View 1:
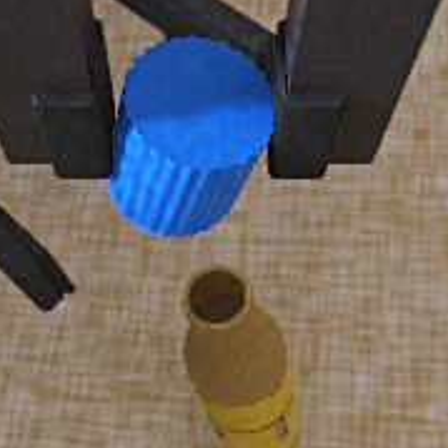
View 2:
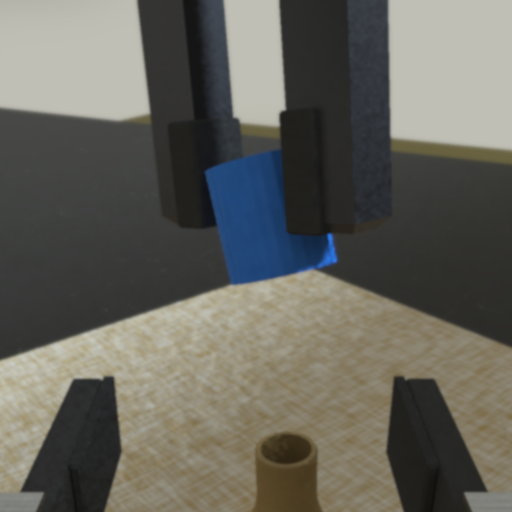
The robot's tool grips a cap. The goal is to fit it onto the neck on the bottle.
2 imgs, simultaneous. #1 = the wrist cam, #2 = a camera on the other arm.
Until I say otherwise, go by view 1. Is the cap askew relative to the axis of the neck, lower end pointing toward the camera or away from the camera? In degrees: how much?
Away, 11 deg
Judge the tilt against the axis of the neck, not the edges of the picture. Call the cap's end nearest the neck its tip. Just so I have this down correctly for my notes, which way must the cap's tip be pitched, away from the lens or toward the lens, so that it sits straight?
Toward
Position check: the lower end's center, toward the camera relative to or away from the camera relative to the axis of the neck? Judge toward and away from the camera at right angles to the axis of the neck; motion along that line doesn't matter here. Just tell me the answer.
Away
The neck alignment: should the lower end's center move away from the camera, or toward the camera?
Toward
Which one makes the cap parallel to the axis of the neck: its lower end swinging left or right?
Right
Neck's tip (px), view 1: [216, 296]
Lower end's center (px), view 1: [172, 176]
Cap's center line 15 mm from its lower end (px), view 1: [191, 125]
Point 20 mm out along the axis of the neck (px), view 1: [201, 248]
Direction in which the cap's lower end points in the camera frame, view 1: [-0.19, 0.42, 0.89]
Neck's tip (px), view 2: [286, 448]
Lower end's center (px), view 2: [283, 272]
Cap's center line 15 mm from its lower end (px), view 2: [266, 193]
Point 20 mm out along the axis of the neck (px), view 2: [284, 369]
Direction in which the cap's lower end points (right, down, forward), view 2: [0.22, 0.96, 0.18]
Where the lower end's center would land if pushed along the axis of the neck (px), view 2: [286, 452]
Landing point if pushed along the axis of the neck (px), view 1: [210, 291]
